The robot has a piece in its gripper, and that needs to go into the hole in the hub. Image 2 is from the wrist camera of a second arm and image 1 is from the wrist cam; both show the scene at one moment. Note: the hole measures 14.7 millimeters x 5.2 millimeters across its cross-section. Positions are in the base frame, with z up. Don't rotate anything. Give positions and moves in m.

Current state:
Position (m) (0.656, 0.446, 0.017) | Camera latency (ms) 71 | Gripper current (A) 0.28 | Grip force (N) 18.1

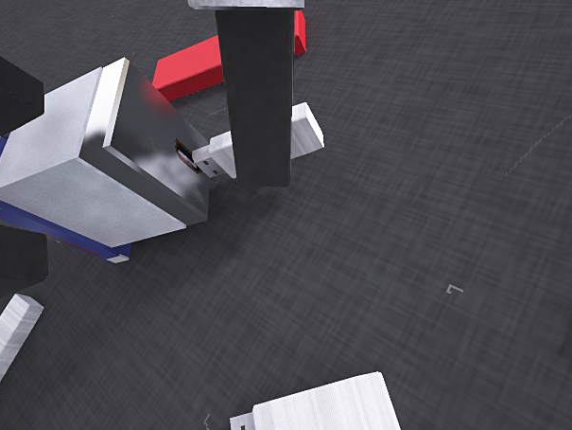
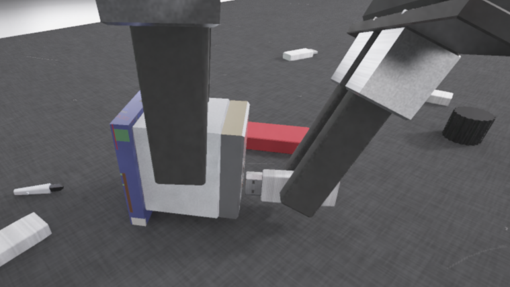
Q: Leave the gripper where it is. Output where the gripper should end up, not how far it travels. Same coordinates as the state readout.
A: (0.656, 0.446, 0.017)
